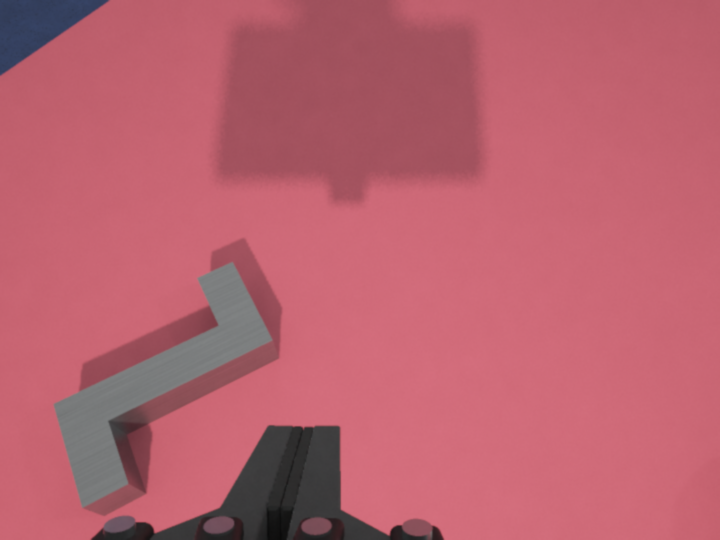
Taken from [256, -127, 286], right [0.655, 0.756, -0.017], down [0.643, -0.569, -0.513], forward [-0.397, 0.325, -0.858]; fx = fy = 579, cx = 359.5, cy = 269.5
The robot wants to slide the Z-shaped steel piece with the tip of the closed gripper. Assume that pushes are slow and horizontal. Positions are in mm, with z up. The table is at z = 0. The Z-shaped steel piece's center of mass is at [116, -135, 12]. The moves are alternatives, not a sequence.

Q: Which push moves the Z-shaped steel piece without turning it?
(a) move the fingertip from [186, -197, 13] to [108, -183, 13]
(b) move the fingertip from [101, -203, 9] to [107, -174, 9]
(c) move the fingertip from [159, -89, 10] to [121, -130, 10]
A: (b)

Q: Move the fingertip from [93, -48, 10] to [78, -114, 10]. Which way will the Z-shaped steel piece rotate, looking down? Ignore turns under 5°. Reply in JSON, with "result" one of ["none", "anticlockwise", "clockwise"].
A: {"result": "anticlockwise"}

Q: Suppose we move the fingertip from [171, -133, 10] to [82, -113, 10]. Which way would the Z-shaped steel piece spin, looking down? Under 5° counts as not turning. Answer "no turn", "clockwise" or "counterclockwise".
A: counterclockwise

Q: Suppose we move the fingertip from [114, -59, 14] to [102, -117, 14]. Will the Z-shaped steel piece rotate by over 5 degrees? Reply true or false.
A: true

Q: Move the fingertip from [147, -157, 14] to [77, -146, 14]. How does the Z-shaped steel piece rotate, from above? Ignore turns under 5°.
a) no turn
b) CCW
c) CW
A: c

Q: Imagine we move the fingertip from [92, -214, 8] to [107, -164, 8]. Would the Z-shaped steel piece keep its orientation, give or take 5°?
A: Yes.
